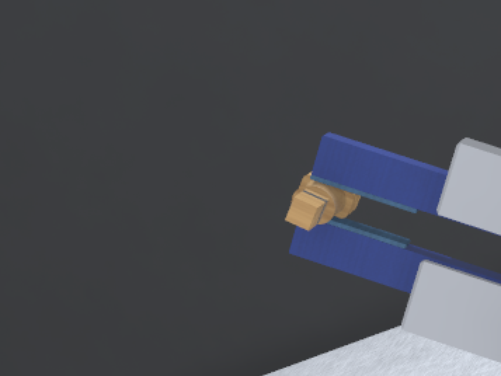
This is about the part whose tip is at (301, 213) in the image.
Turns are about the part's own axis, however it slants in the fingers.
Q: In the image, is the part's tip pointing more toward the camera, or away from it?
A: Toward

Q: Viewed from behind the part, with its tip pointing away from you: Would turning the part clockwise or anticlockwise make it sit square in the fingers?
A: Clockwise

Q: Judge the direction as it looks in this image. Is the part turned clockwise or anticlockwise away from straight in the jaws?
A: Clockwise
